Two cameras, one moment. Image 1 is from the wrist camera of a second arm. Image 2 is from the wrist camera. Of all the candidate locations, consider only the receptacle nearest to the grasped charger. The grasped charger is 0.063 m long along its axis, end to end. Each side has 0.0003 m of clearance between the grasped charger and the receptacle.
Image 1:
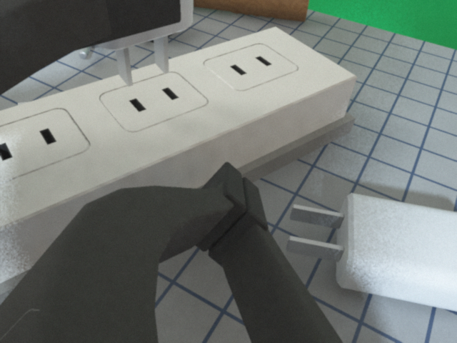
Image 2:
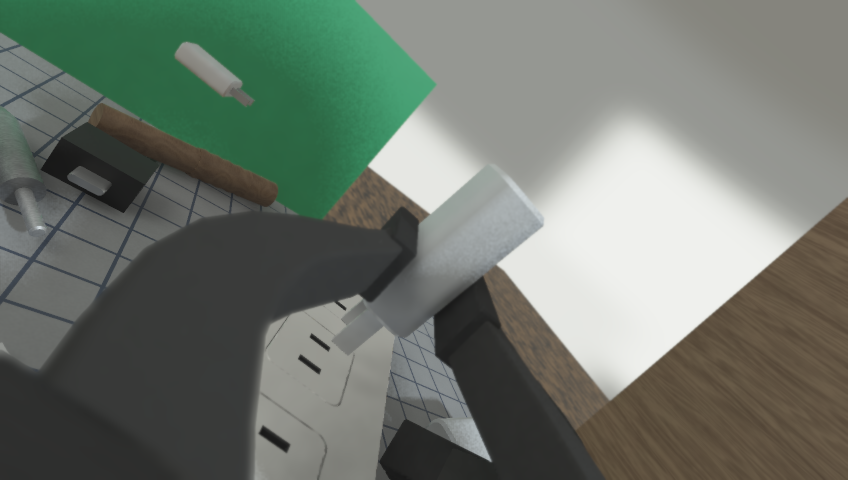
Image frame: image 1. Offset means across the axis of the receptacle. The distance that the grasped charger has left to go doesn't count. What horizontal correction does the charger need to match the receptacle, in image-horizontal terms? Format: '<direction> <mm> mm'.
right 2.2 mm
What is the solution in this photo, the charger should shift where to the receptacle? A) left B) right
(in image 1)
B
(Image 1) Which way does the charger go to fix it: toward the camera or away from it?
Away from the camera, 3.4 mm.
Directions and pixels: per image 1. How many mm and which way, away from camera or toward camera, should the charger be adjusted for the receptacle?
3.4 mm away from the camera.
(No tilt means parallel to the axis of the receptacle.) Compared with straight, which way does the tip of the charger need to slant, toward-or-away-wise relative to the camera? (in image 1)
Toward the camera
